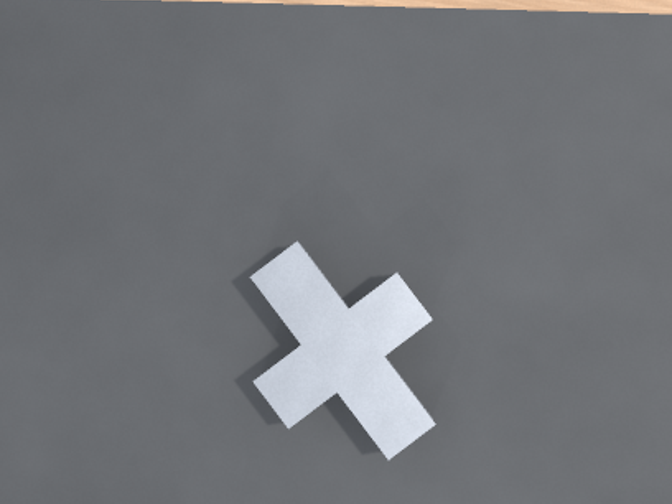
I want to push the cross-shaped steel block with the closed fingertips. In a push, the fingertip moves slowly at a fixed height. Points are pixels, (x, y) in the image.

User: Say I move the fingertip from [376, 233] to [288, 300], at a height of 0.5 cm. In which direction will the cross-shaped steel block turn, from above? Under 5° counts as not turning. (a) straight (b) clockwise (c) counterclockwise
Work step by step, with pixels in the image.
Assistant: In the image, it goes mostly left.
The center of mass is at [343, 349].
The push's line passes above the center of mass.
Pushing left, above the center of mass, turns it counterclockwise.
Answer: c
